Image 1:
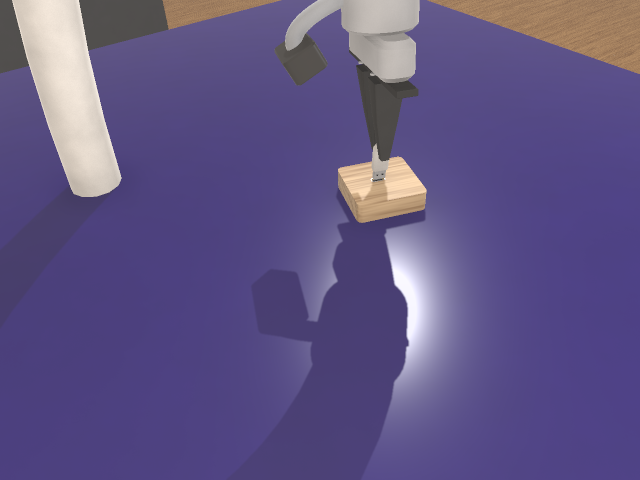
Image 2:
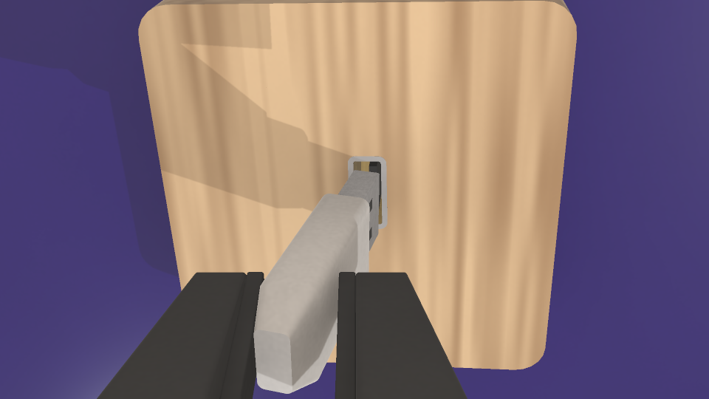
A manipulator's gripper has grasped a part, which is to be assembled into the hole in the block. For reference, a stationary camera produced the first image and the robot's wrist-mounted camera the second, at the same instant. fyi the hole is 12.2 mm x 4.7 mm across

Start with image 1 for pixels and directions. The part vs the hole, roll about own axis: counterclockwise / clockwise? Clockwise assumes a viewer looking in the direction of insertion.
clockwise
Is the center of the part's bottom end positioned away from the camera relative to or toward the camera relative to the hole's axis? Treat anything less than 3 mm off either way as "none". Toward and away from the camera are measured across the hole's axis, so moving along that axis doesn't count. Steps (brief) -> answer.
Image 1: tip at [378, 177], hole at [377, 179]
Image 2: tip at [366, 202], hole at [367, 193]
Let g be the gap along the axis, d the offset away from image 1's camera, and s the offset to the right in image 1
s ≈ 0.7 mm
In image 1 it looks 1.8 mm out along the axis: 0.83 g + 0.56 d = 1.8
In image 2 it looks 0.0 mm across the axis (right is positive): 0.98 d - 0.18 s = 0.0
Solving: g = 2.1 mm, d = 0.1 mm
Answer: none
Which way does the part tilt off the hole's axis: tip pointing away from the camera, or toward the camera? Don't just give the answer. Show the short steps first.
Tip at [378, 177]
20 mm back along its center line: [380, 162]
If it were straight, that would be at [379, 160]
The difference has a component of 1.9 px toward the camera
At about 0.56 px/mm, that's 1.9 / 0.56 = 3.4 mm
Its back end leans asin(3.4 / 20) = 10° that way, so its tip points away from the camera
Answer: away
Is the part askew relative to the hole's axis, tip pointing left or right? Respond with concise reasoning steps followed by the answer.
Tip at [378, 177]
20 mm back along its center line: [380, 162]
If it were straight, that would be at [379, 160]
The difference has a component of 1.1 px right
At about 1.04 px/mm, that's 1.1 / 1.04 = 1.1 mm
Its back end leans asin(1.1 / 20) = 3° that way, so its tip points left
Answer: left
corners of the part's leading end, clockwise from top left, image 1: [372, 176], [383, 174], [385, 177], [373, 179]
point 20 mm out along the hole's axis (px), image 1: [378, 162]
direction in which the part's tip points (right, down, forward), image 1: [0.00, 0.64, 0.77]
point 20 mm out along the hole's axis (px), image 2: [356, 254]
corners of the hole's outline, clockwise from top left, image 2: [353, 161], [380, 161], [382, 224], [355, 223]
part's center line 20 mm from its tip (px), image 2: [331, 262]
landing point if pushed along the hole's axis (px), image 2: [367, 196]
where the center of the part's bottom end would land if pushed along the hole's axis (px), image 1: [378, 179]
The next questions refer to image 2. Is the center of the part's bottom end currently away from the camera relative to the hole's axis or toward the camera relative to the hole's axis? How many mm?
away, 0.7 mm
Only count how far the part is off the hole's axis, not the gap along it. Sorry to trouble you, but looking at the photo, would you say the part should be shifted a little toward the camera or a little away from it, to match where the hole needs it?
toward
